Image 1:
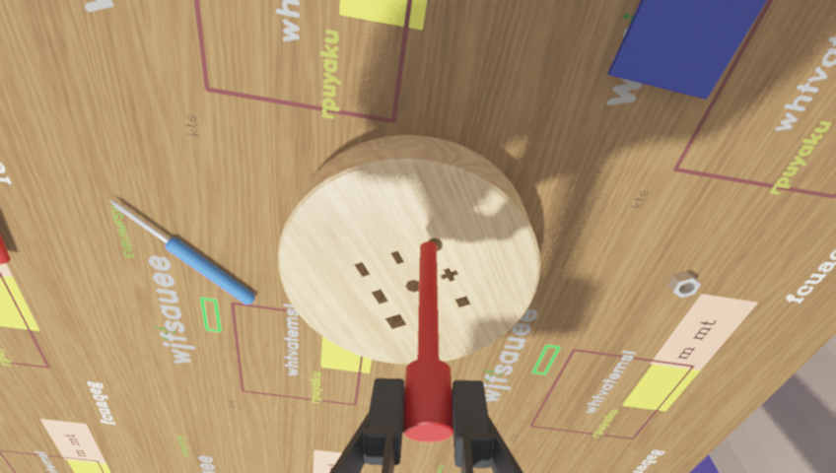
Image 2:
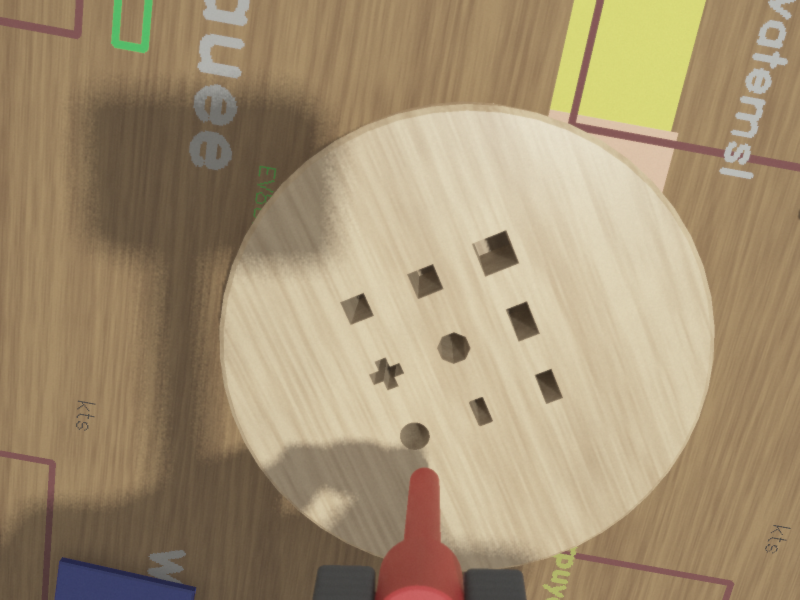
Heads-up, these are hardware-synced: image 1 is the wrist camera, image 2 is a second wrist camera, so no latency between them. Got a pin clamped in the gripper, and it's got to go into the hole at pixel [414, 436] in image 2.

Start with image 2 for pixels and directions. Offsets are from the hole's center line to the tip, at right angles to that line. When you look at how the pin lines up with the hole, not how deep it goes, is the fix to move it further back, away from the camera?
No
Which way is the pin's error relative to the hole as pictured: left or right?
Right
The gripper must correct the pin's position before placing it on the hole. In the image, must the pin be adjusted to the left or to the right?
To the left
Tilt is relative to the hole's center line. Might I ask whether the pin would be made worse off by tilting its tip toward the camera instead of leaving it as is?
No
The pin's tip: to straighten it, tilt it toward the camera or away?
Toward, by 11°.
